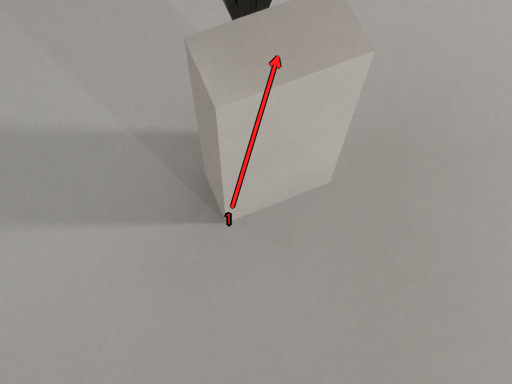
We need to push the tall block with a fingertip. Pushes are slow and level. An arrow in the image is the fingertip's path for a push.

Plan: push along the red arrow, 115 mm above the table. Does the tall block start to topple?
Yes
